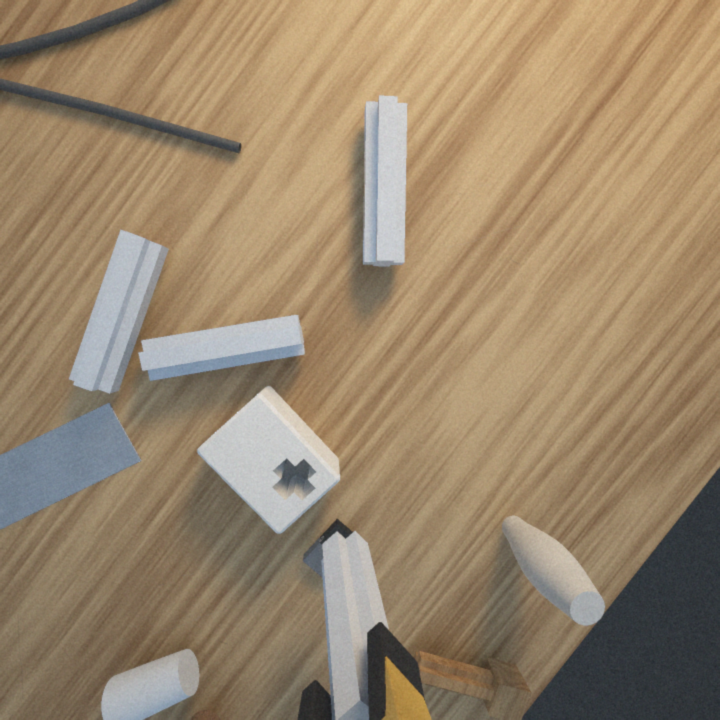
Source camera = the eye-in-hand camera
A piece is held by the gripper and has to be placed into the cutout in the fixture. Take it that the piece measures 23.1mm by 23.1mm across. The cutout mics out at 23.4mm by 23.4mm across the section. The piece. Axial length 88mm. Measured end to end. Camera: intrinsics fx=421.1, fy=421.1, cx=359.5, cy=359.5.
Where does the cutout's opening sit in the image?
[294, 479]
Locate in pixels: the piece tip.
[344, 551]
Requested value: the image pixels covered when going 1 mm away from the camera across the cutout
1.8
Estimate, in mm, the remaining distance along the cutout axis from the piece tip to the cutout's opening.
18 mm
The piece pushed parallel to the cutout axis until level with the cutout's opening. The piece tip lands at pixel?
[343, 534]
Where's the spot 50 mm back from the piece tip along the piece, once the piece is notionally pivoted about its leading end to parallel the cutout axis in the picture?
[349, 618]
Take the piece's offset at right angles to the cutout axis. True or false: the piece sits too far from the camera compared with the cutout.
True
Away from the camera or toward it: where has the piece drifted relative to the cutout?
Away from it
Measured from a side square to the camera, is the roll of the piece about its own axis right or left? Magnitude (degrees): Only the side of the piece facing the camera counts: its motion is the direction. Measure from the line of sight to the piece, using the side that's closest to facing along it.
Left, 34°
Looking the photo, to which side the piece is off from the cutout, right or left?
Right
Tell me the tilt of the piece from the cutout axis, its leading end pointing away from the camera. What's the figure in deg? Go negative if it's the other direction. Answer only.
-6
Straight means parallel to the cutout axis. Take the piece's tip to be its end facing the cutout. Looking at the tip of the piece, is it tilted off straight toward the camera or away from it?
Toward
